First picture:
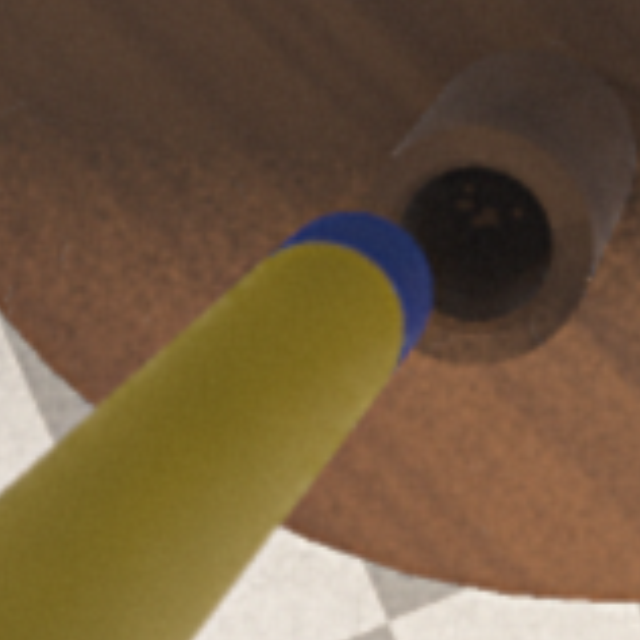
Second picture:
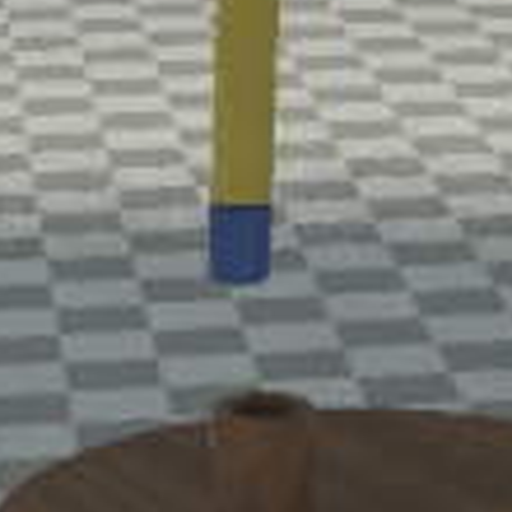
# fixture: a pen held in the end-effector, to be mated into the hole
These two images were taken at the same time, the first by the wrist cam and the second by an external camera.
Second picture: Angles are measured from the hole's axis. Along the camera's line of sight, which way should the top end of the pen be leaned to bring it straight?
Toward the camera

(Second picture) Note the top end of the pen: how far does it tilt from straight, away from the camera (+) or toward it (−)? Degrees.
4°

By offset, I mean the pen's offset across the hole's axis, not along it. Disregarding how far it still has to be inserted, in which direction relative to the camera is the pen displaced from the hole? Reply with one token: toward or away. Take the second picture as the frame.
away

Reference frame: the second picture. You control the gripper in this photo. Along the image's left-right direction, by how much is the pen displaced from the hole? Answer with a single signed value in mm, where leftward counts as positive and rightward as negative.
+3.5 mm

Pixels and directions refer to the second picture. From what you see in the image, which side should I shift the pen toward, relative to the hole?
The right
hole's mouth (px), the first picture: (473, 246)
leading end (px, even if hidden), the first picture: (353, 290)
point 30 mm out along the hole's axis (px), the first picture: (398, 371)
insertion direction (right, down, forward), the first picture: [0.02, -0.07, 1.00]
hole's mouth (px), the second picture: (262, 406)
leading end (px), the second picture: (238, 280)
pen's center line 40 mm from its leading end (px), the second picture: (246, 33)
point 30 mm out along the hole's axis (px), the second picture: (260, 226)
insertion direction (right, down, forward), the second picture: [0.01, 0.98, 0.21]
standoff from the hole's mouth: 20.2 mm
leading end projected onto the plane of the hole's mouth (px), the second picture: (240, 400)
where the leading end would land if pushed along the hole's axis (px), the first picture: (408, 213)

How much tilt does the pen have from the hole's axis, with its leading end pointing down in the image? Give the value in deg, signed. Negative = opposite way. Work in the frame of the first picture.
5

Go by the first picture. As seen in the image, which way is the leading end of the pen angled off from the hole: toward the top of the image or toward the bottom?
bottom
